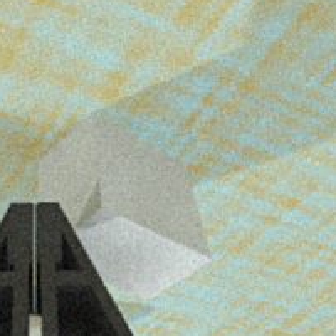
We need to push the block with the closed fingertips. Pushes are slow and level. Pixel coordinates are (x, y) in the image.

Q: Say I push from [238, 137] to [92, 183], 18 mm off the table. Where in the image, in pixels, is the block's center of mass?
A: [119, 206]

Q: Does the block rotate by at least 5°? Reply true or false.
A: true
